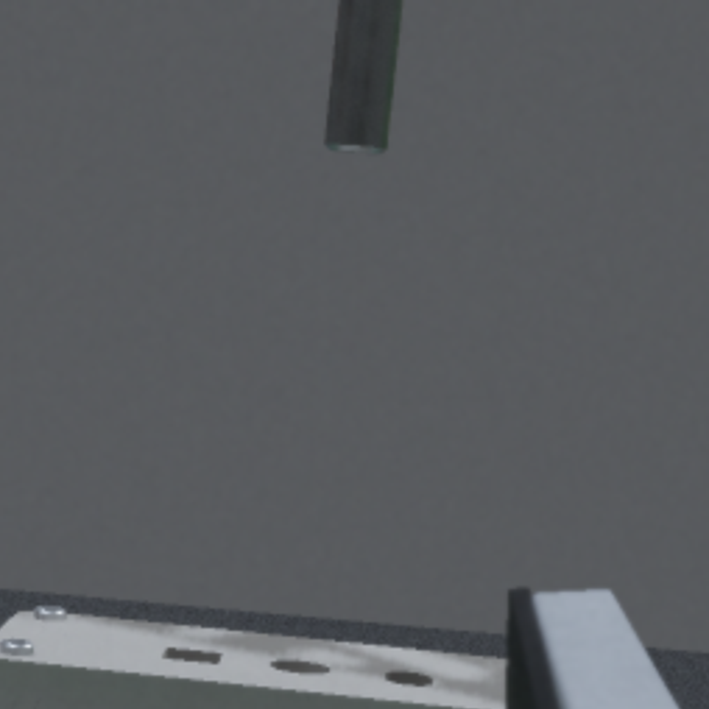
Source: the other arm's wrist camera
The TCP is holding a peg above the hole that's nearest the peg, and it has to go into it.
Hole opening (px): (299, 667)
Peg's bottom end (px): (355, 152)
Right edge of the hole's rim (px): (331, 670)
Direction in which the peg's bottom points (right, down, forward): [-0.08, 0.96, 0.25]
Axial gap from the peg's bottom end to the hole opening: 7.33 cm
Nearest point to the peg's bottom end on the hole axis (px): (353, 152)
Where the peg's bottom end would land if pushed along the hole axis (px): (301, 667)
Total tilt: 0°
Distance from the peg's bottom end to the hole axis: 0.02 cm
